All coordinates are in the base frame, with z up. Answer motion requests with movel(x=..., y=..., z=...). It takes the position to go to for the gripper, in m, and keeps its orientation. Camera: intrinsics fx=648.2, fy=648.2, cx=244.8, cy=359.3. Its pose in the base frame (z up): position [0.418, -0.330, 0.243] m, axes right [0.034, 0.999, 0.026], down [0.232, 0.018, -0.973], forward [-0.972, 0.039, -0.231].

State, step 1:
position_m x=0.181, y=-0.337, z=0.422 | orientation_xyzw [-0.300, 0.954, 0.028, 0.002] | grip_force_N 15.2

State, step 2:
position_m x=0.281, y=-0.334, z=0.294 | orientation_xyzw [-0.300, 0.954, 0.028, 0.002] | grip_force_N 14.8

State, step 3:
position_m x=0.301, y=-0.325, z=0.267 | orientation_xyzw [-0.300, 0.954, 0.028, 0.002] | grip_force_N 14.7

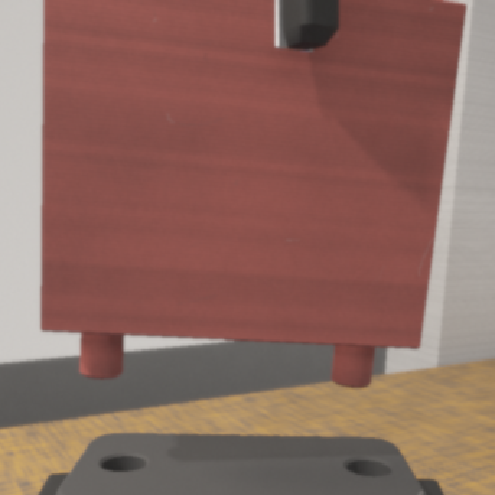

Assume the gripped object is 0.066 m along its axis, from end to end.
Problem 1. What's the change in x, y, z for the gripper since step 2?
x=0.020, y=0.009, z=-0.027
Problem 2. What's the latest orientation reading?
[-0.300, 0.954, 0.028, 0.002]
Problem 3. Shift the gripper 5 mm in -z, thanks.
movel(x=0.301, y=-0.325, z=0.262)
